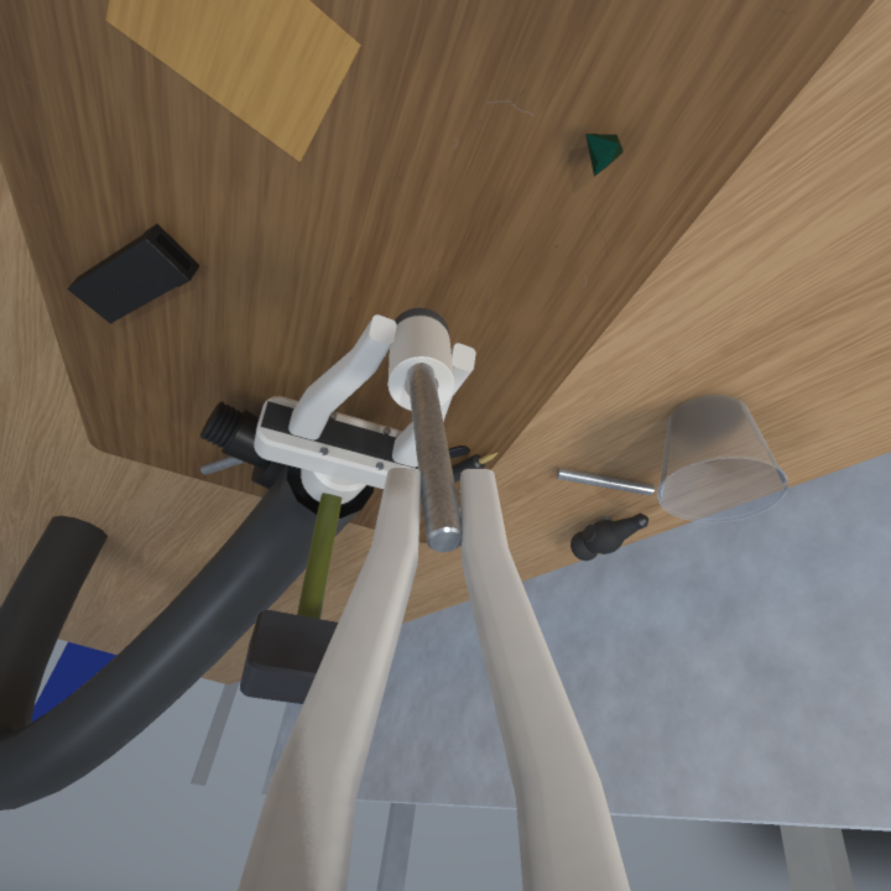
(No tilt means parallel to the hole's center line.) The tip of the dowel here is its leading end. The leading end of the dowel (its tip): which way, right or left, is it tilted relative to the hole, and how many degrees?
Left, 4°

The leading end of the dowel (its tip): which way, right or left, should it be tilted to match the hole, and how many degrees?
Right, 4°

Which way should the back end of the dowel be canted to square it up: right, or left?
It should be canted left.

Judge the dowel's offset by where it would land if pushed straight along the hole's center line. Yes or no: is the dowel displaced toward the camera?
Yes
